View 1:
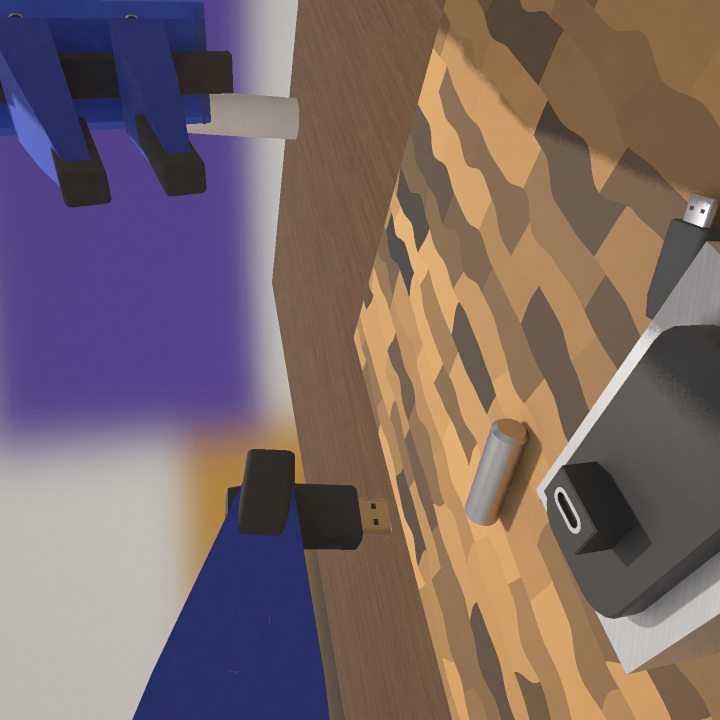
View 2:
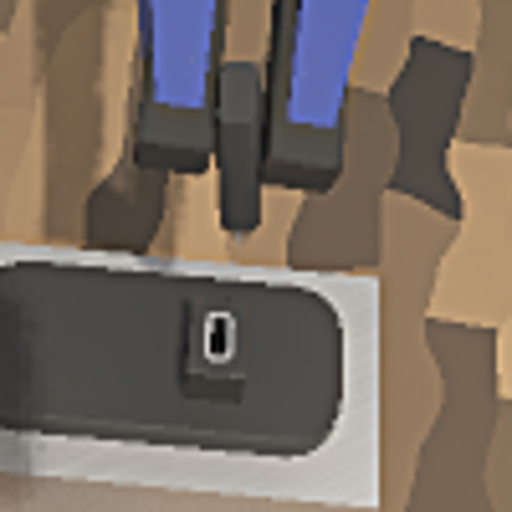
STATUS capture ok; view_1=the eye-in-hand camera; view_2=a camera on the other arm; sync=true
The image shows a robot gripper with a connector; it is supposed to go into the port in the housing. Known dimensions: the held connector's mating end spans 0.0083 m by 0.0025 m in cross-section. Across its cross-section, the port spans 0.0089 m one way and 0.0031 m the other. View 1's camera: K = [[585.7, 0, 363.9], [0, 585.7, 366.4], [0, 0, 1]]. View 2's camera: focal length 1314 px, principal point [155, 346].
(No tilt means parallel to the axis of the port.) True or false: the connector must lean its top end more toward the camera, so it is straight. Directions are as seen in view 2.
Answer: False
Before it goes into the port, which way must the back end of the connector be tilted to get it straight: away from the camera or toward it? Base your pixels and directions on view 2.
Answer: The back end must be tilted 6° away from the camera.
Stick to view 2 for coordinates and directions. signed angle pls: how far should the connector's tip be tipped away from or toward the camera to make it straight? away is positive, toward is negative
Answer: -6°
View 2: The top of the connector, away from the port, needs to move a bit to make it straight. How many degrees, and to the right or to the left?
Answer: 6° to the right
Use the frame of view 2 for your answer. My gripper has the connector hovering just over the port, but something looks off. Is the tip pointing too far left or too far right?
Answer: Too far right.
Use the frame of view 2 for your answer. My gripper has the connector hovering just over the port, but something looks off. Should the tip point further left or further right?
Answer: Further left.
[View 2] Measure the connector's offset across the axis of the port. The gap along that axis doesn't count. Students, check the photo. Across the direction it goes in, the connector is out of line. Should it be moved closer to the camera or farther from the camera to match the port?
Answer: Farther
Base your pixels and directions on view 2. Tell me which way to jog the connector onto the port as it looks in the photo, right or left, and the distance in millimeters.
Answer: Left, 0.7 millimeters
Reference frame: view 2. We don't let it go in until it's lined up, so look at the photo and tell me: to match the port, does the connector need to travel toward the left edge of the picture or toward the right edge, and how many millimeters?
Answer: Toward the left edge, 0.7 mm
